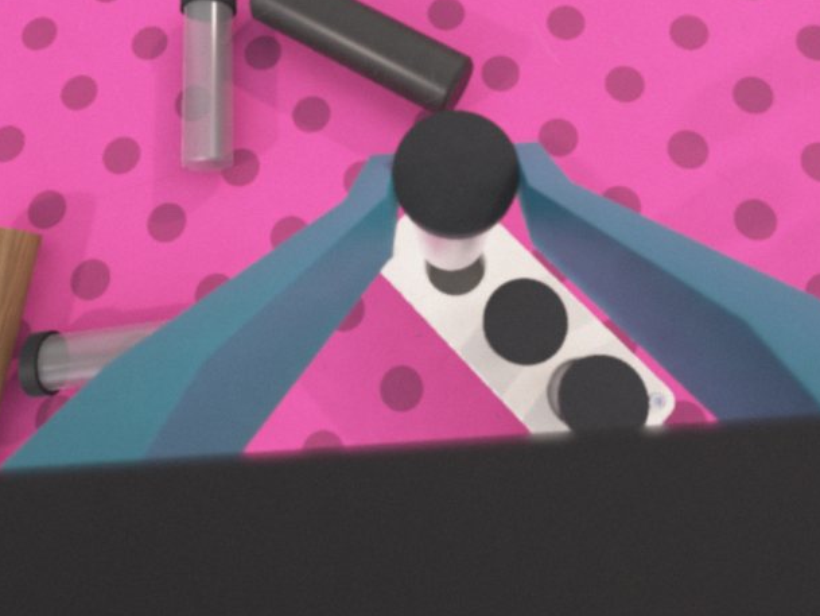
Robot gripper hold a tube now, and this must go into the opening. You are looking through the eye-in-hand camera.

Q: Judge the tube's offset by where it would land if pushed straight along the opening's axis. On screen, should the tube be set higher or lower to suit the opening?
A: lower
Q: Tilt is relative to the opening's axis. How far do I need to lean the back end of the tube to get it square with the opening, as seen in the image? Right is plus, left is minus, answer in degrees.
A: -2.2°
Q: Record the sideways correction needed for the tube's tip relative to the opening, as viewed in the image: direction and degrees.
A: Right, 2.2°
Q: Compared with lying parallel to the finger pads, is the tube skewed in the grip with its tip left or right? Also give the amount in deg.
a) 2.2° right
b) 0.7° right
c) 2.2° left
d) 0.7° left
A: c
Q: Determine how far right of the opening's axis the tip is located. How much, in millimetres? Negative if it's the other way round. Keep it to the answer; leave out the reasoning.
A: -0.1
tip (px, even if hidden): (451, 235)
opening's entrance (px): (455, 264)
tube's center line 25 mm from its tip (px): (452, 219)
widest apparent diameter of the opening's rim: 62 px
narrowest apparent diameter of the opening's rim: 61 px
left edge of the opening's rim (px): (424, 264)
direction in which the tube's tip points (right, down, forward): [0.02, 0.30, 0.95]
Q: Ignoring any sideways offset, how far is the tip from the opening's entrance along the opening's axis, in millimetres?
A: Unclear from nearly end-on: roughly 41 to 67 mm. A side view would help.
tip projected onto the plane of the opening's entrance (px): (454, 256)
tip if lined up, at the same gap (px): (451, 244)
